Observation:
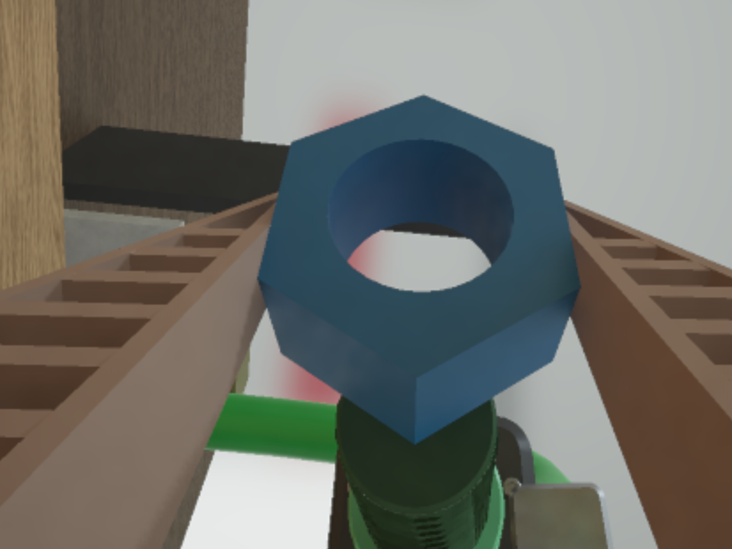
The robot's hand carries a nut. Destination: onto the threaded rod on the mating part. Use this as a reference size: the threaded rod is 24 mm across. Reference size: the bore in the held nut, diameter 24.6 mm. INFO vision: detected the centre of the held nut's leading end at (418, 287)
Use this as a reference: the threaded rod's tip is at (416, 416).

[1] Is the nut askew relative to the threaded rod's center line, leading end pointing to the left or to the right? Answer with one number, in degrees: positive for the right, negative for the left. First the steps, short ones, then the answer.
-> Leading end at (418, 287)
20 mm back along its center line: (420, 208)
If it were straight, that would be at (412, 208)
The difference has a component of 8.1 px to the right
At about 7.53 px/mm, that's 8.1 / 7.53 = 1.1 mm
Its rear end leans asin(1.1 / 20) = 3° that way, so its leading end points to the left
So: -3
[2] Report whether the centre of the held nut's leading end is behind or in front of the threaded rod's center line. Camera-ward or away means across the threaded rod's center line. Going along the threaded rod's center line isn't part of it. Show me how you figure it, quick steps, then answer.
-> Leading end at (418, 287), threaded rod at (416, 416)
Gap along the axis ≈ 6.3 mm
Pushed straight on, it lands at (420, 307)
Its miss has a component of 107.7 px away from the viewer
Scale that way ≈ 6.55 px/mm
Offset = 107.7 / 6.55 = 16.4 mm
So: behind
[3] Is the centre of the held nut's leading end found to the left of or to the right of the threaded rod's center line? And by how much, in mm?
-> 2.1 mm right
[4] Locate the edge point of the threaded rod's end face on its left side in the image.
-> (339, 425)
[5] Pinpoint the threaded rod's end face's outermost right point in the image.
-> (491, 407)
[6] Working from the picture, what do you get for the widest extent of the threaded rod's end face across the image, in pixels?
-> 166
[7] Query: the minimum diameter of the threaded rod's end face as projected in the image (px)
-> 152
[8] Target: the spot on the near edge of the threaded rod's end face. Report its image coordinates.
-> (423, 506)
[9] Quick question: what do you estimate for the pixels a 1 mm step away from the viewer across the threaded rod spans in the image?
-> 7.5
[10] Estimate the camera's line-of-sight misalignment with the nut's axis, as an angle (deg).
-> 30
